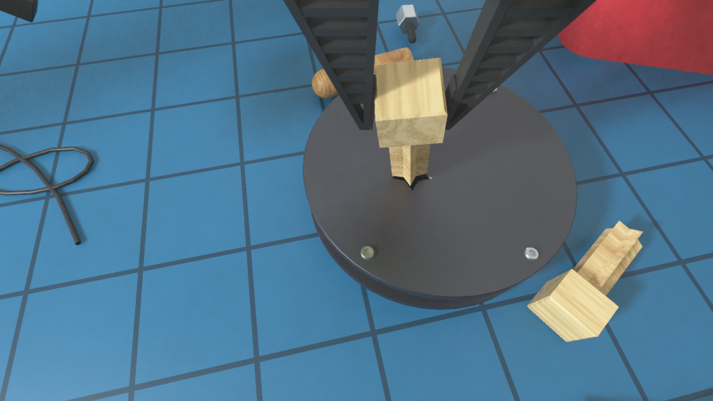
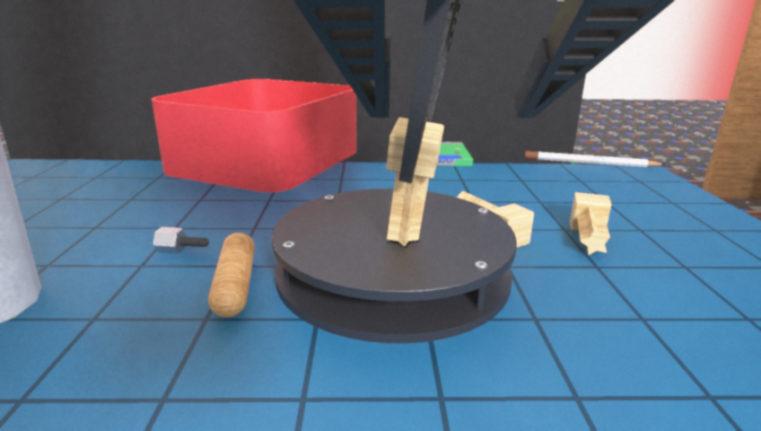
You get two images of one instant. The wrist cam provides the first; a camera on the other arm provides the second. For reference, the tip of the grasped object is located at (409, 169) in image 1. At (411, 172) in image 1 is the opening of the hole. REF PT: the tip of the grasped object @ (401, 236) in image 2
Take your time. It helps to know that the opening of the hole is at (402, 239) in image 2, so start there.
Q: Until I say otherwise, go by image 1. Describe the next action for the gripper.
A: Swing the grasped object's rear end 6 deg right and 9 deg farther from the camera, pivoting on its tip. Shift the grasped object 2 mm right. Then push it straight in.
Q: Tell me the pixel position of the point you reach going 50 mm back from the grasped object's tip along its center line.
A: (408, 113)
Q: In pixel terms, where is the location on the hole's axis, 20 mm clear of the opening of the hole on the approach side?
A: (417, 150)
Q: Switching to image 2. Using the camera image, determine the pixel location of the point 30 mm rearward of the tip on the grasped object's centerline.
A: (408, 190)
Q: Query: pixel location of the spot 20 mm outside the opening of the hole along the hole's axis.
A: (403, 207)
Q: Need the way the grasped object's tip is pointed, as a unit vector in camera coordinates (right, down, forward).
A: [-0.10, 0.84, 0.54]
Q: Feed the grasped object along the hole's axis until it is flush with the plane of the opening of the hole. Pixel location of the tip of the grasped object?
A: (401, 240)
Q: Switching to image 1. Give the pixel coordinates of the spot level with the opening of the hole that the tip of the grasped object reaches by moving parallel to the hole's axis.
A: (408, 172)
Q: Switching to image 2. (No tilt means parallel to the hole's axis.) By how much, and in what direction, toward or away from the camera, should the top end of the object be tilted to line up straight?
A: 9° away from the camera
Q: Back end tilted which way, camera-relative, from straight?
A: Toward the camera.
